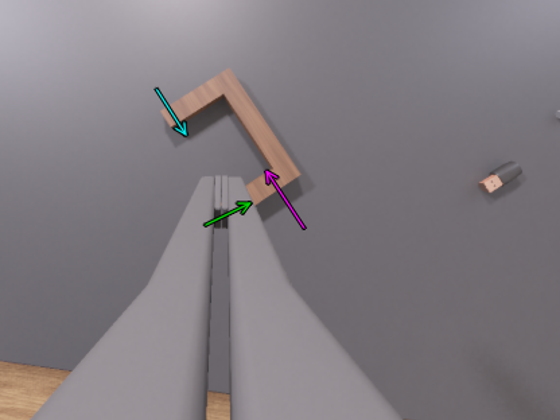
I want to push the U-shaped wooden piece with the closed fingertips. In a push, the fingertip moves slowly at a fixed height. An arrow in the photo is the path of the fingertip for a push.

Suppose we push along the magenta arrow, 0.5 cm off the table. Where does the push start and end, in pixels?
From (304, 228) to (266, 171)

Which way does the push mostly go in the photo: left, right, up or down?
up

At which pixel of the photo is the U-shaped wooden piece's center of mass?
(238, 137)

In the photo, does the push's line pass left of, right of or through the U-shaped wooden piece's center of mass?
Through it

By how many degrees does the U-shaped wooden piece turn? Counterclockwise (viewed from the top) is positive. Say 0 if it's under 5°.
0
